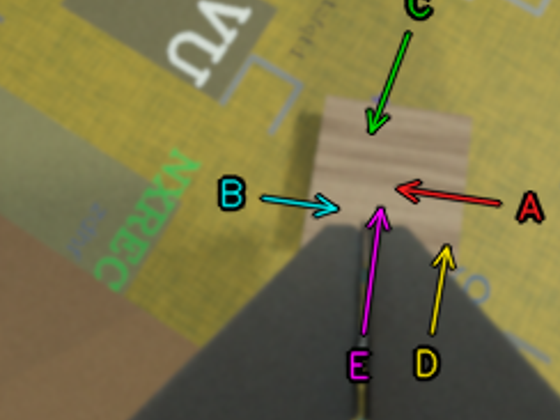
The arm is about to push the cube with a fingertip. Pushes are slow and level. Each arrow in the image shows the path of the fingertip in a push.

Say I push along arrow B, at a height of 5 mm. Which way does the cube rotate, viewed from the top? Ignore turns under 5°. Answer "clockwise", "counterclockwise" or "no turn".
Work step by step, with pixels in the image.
The push goes from [263, 198] to [335, 208].
In the image, it goes mostly right.
The center of mass is at [387, 185].
The push's line passes below the center of mass.
Pushing right, below the center of mass, turns it counterclockwise.
Answer: counterclockwise
